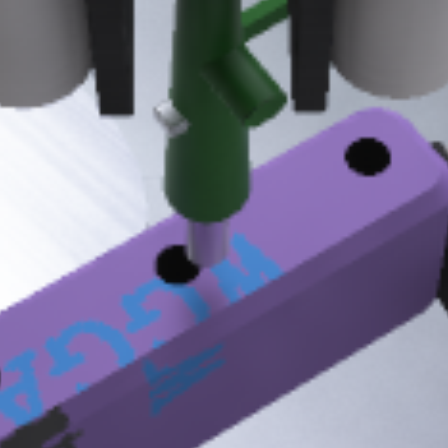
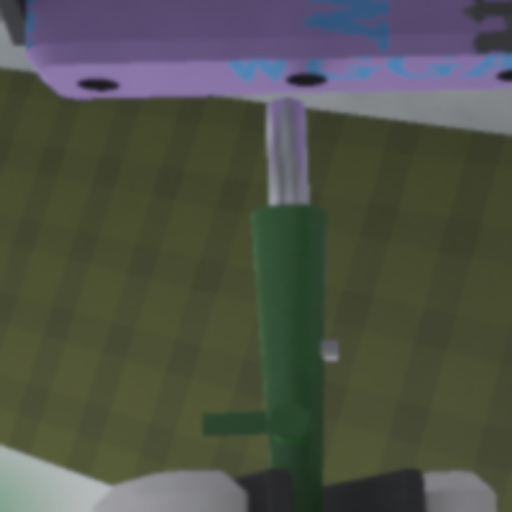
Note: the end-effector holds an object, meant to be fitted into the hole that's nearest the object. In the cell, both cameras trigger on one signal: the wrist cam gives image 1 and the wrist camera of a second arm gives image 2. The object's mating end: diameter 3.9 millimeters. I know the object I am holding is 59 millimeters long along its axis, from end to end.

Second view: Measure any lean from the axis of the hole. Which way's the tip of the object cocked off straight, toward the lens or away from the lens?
Away
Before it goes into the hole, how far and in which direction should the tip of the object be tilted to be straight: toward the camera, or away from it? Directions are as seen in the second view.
4° toward the camera
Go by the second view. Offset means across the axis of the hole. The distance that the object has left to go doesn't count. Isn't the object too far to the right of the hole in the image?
No
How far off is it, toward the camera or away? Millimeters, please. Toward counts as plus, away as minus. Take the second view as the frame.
+1.7 mm
